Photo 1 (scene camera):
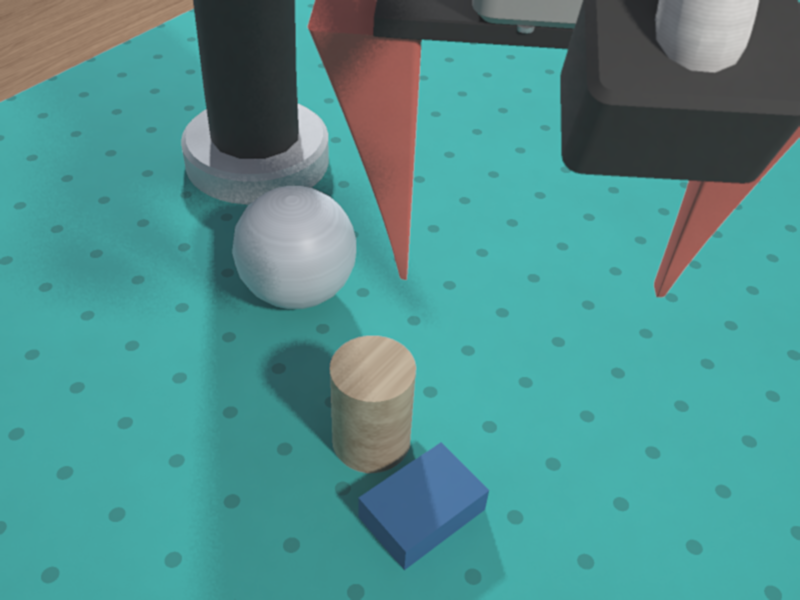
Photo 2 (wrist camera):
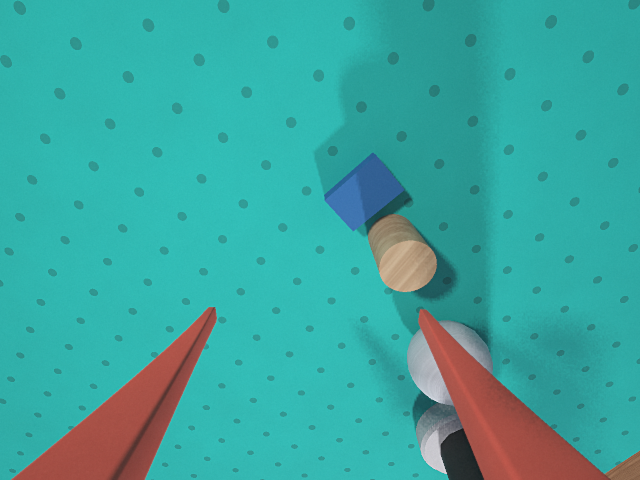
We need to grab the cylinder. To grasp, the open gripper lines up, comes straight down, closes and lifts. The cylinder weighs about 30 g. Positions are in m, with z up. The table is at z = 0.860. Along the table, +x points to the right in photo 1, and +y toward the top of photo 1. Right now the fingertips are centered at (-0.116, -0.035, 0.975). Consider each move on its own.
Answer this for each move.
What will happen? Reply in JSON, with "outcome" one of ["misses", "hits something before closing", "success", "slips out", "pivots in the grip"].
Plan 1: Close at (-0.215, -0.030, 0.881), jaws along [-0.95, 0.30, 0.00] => {"outcome": "hits something before closing"}
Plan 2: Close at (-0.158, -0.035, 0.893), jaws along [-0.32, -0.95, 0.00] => {"outcome": "slips out"}
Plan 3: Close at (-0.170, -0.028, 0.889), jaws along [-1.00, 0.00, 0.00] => {"outcome": "success"}
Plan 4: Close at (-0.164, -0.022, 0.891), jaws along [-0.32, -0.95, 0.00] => {"outcome": "success"}
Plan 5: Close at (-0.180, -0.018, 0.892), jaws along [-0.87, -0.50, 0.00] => {"outcome": "success"}
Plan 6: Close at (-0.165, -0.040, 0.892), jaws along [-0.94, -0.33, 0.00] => {"outcome": "slips out"}
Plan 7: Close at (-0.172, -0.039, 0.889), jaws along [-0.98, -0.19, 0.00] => {"outcome": "slips out"}
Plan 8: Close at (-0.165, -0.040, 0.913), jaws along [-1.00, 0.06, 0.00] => {"outcome": "misses"}
